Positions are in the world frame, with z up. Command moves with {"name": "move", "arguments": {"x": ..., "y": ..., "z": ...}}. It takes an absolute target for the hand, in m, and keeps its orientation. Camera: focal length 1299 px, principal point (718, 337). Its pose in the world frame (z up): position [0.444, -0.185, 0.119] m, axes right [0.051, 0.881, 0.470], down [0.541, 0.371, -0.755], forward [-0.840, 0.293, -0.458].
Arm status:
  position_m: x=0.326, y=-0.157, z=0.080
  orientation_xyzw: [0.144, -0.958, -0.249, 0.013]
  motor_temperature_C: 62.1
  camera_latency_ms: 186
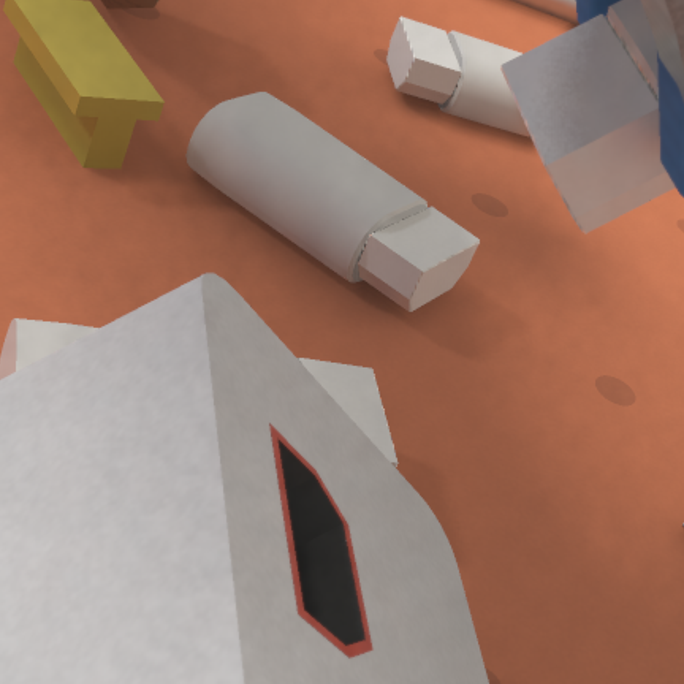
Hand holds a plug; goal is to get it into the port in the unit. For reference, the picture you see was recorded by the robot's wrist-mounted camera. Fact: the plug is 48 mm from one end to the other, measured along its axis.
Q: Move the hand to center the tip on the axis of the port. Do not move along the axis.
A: {"name": "move", "arguments": {"x": 0.341, "y": -0.141, "z": 0.071}}

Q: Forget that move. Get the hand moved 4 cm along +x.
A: {"name": "move", "arguments": {"x": 0.366, "y": -0.157, "z": 0.080}}

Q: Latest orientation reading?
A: [0.144, -0.958, -0.249, 0.013]
